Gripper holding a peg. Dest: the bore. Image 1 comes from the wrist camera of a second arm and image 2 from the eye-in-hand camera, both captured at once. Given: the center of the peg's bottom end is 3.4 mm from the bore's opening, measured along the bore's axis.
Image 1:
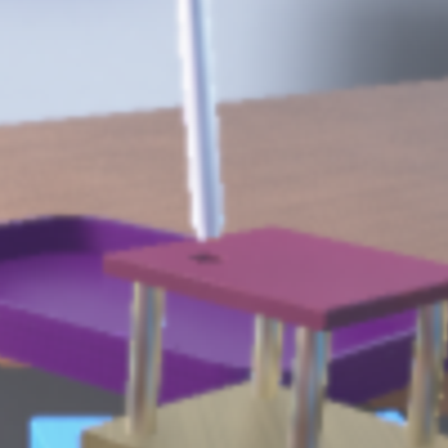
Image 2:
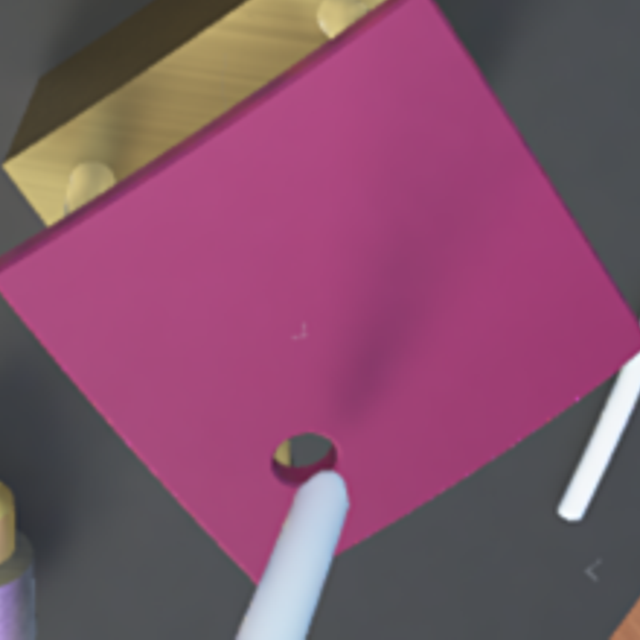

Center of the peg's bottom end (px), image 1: (209, 239)
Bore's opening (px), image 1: (208, 258)
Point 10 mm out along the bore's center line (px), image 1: (212, 197)
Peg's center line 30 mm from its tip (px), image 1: (197, 54)
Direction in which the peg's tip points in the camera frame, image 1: [0.06, 1.00, -0.05]
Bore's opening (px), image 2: (306, 460)
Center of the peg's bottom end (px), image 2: (328, 483)
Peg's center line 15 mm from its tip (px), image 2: (289, 590)
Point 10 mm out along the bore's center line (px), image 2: (322, 522)
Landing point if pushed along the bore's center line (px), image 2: (322, 463)
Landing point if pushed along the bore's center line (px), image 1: (208, 260)
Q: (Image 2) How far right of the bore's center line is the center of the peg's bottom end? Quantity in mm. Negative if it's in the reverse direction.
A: 1.3
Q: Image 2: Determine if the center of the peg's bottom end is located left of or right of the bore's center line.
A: Right
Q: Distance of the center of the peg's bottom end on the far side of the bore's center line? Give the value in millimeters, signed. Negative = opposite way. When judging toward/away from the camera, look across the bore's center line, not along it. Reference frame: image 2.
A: 0.8
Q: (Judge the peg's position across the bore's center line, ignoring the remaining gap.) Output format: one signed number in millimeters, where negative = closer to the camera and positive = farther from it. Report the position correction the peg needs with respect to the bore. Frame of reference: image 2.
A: -0.8
